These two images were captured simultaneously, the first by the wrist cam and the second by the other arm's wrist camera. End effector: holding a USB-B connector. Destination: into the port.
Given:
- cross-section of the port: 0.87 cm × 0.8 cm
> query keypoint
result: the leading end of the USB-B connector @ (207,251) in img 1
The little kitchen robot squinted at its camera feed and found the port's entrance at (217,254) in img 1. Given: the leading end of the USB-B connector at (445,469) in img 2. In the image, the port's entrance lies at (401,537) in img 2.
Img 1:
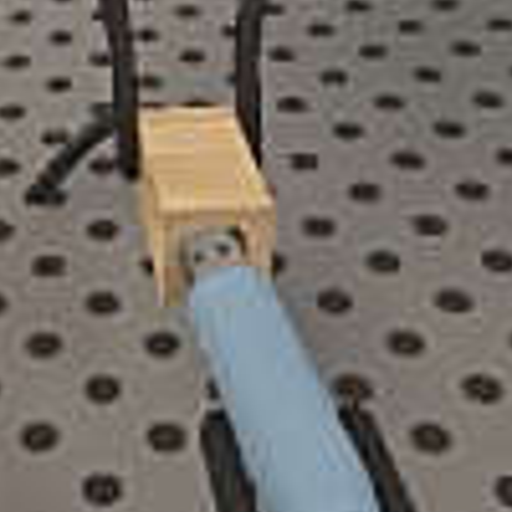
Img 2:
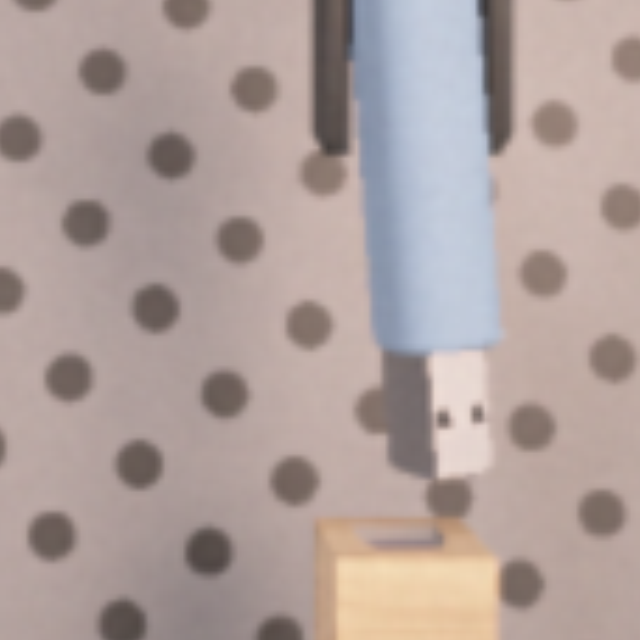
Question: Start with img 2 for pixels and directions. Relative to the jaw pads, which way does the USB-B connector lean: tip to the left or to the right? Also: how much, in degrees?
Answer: Right, 4°
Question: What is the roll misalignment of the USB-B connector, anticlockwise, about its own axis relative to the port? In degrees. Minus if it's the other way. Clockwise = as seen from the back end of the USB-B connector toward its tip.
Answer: 16
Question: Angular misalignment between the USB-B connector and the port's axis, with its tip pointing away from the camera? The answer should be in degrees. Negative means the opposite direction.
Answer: 0
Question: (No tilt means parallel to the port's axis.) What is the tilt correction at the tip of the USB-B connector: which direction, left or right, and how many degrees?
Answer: Left, 4°
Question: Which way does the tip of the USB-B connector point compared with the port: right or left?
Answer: Right
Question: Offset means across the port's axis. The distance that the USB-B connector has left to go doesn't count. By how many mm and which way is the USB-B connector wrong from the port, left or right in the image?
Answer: 4.1 mm right
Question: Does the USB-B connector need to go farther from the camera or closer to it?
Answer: Farther from the camera, by 4.7 mm.
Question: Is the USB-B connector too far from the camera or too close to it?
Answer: Too close to the camera, by 4.7 mm.
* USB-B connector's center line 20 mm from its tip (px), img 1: (250,348)
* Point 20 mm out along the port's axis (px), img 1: (247,343)
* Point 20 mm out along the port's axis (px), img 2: (402,337)
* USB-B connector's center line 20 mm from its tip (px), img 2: (430,261)
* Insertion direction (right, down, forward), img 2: [0.00, 1.00, 0.03]
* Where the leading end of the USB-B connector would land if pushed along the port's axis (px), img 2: (444,553)
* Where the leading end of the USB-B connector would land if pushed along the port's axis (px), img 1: (196,219)
